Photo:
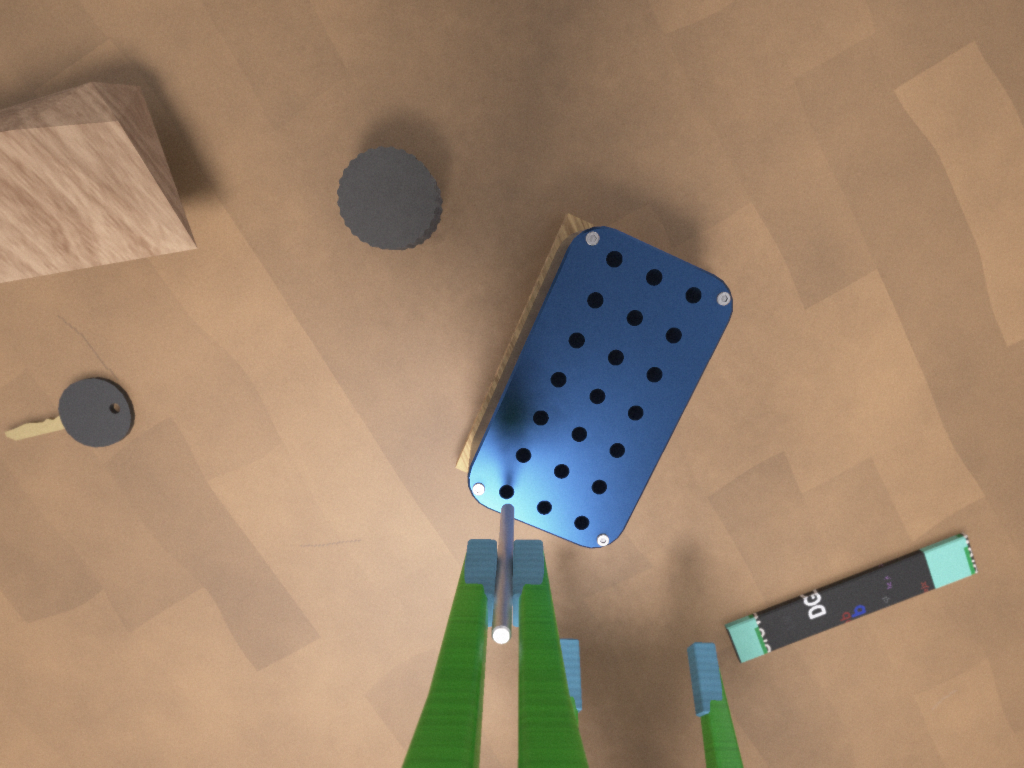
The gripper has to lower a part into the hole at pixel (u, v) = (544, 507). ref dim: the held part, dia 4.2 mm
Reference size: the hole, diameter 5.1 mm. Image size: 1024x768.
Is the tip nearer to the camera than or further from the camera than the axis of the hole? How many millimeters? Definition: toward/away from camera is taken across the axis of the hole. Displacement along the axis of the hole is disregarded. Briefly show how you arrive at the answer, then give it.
Tip at [507, 509], hole at [544, 507]
Gap along the axis ≈ 9.0 mm
Pushed straight in, it lands at [507, 498]
Its miss has a component of 14.0 px nearer to the camera
Scale that way ≈ 2.9 px/mm
Offset = 14.0 / 2.9 = 4.8 mm
=> nearer, 4.8 mm

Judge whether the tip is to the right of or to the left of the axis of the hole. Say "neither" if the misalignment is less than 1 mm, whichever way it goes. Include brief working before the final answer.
Tip at [507, 509], hole at [544, 507]
Gap along the axis ≈ 9.0 mm
Pushed straight in, it lands at [507, 498]
Its miss has a component of 35.6 px to the left
Scale that way ≈ 3.07 px/mm
Offset = 35.6 / 3.07 = 11.6 mm
=> left

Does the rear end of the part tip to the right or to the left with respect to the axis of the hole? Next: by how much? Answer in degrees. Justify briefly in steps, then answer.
Tip at [507, 509]
50 mm back along its center line: [503, 591]
If it were straight, that would be at [512, 591]
The difference has a component of 9.2 px to the left
At about 4.26 px/mm, that's 9.2 / 4.26 = 2.2 mm
Its rear end leans asin(2.2 / 50) = 3° that way, so its tip points to the right
=> left, 3°

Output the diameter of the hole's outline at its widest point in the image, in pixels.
15 px

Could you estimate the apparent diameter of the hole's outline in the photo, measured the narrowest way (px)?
14 px

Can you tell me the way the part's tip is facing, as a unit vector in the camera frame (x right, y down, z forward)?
[0.02, -0.20, 0.98]

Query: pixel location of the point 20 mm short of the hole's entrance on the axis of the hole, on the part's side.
[549, 533]

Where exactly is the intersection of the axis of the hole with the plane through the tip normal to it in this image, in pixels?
[546, 518]

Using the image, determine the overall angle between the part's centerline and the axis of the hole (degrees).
2°
